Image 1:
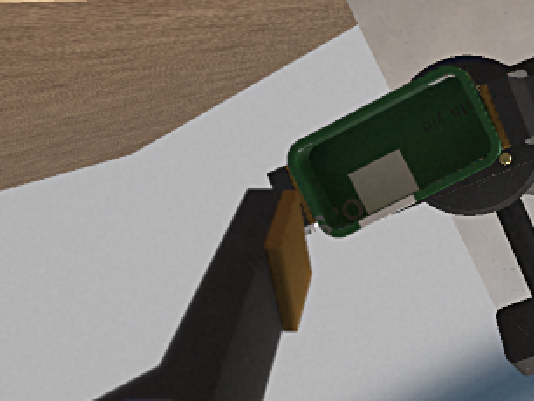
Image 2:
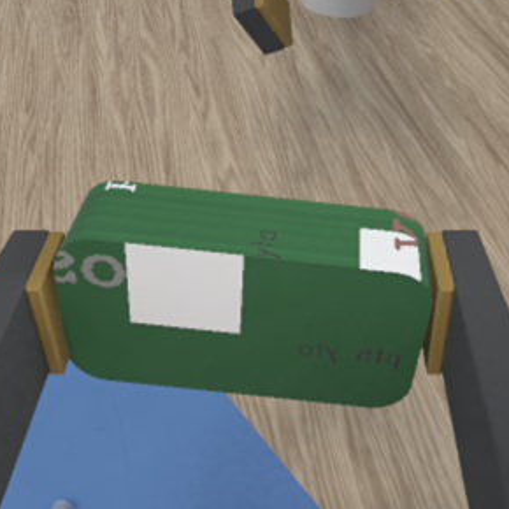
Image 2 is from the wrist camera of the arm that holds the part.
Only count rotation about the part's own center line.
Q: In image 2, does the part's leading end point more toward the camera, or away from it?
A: Away
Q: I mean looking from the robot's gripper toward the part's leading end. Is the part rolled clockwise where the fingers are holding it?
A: Yes
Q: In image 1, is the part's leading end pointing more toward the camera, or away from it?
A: Toward
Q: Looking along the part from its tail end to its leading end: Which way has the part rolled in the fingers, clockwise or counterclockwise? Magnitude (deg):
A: Clockwise, 5°
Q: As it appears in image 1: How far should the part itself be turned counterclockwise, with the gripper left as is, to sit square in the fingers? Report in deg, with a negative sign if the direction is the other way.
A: -5
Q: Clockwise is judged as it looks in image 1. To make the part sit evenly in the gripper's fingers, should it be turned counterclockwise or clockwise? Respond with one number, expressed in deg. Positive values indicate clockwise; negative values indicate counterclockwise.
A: 5
